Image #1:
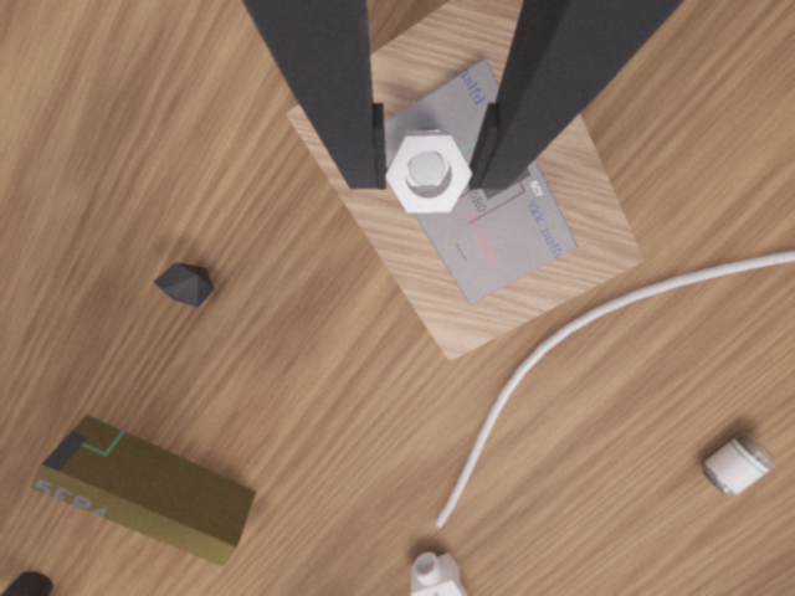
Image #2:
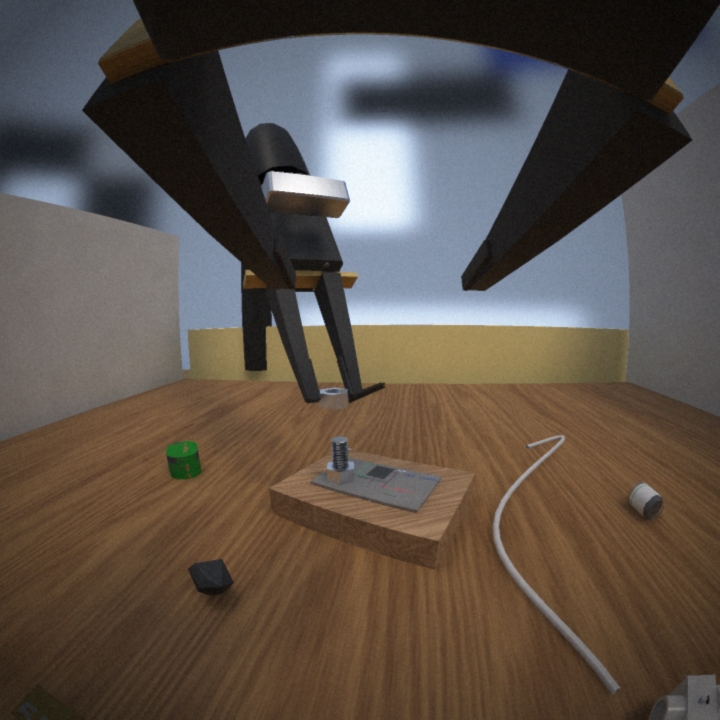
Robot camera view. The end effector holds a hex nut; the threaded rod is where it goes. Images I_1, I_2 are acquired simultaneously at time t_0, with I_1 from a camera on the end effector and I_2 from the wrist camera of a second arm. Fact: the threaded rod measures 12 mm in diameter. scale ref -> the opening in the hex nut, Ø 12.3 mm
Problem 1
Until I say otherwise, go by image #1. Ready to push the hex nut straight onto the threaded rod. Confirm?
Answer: No. Shift the hex nut 1 mm right and 4 mm down in the image. Then guide it straight on.
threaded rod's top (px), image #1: (426, 168)
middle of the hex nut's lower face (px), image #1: (426, 168)
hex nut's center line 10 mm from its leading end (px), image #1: (428, 175)
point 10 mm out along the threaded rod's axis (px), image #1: (428, 174)
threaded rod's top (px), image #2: (339, 439)
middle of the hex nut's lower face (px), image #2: (334, 405)
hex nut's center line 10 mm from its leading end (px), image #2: (333, 391)
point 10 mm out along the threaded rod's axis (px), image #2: (339, 425)
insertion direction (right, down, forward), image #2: [0.02, 0.99, 0.13]
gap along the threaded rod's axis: 24 mm
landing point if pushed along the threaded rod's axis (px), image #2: (335, 437)
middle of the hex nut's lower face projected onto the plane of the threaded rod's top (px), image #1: (422, 155)

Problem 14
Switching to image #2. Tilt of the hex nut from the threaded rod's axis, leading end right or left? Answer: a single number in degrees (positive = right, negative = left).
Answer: 0.2

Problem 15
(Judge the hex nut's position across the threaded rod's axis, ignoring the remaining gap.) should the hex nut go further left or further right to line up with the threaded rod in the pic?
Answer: further right

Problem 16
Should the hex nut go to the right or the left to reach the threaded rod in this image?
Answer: The right

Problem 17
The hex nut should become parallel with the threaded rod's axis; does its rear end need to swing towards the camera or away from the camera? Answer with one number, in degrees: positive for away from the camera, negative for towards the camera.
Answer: 0.1
